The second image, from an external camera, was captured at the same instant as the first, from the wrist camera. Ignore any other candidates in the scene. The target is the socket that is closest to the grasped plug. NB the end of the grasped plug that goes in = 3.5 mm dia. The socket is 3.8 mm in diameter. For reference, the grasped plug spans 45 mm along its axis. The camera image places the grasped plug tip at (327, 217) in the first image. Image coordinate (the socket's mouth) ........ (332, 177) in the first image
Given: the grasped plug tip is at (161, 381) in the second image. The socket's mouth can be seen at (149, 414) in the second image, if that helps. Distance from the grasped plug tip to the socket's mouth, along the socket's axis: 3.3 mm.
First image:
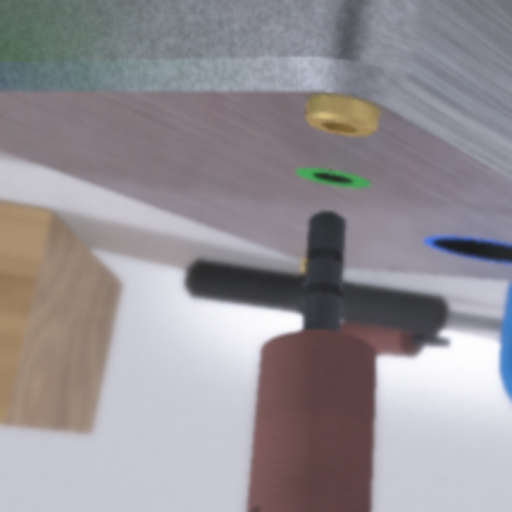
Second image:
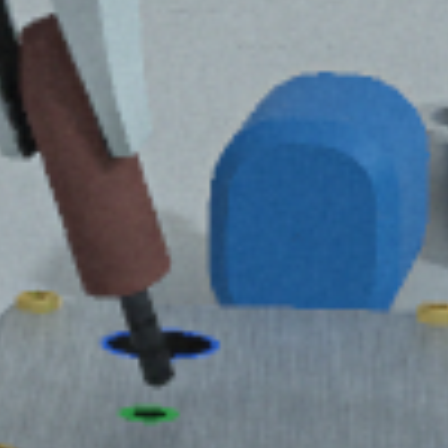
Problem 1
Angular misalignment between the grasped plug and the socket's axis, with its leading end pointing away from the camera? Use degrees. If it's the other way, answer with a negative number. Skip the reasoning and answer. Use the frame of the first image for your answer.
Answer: +21
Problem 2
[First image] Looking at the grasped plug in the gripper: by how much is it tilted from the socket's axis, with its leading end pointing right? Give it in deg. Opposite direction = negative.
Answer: -6
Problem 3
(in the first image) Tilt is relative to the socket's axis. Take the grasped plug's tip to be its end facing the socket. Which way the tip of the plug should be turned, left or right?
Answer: It should be turned to the right.
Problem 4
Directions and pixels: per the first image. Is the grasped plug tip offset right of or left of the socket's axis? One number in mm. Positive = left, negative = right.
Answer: -0.2
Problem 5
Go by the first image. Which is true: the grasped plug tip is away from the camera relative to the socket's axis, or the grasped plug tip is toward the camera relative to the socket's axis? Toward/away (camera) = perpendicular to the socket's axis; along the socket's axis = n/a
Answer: away
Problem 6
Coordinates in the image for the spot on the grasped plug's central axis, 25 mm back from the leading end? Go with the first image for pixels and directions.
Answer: (311, 474)
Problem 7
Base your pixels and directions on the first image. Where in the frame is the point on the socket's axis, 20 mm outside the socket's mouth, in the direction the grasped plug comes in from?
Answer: (294, 394)
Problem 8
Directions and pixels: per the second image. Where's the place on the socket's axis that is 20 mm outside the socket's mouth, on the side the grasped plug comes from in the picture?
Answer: (152, 241)
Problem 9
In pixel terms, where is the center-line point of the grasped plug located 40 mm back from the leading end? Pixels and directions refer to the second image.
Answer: (62, 70)
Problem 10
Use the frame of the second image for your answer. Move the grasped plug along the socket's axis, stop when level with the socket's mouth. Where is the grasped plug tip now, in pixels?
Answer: (160, 409)
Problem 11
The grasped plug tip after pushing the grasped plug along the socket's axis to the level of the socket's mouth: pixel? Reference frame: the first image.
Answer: (333, 182)
